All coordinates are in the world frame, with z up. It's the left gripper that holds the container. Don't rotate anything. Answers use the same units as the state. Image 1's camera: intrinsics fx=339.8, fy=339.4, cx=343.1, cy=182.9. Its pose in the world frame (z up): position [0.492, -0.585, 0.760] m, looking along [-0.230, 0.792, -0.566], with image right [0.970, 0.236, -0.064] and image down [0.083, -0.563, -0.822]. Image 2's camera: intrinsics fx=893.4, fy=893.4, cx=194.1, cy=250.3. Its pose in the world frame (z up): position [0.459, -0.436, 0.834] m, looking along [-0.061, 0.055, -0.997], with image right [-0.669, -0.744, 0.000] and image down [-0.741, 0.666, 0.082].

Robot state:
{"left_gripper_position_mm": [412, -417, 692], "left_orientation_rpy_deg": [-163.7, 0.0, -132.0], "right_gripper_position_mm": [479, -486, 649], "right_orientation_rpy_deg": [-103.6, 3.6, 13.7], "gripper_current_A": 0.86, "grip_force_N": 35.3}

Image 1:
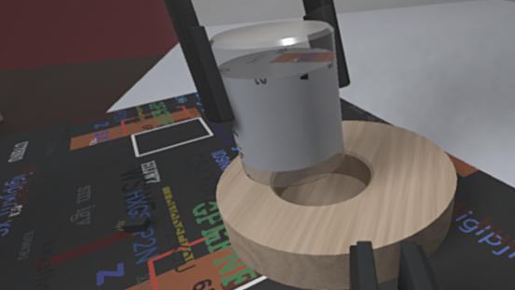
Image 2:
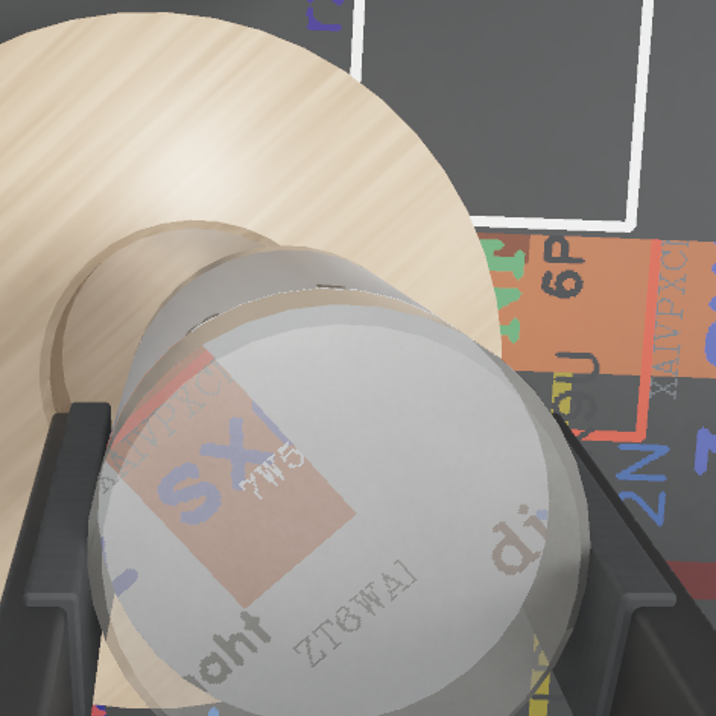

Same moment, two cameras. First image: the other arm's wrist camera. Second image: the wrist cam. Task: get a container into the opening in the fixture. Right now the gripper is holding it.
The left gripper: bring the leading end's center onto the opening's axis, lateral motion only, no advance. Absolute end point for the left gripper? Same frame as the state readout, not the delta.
[424, -404, 692]
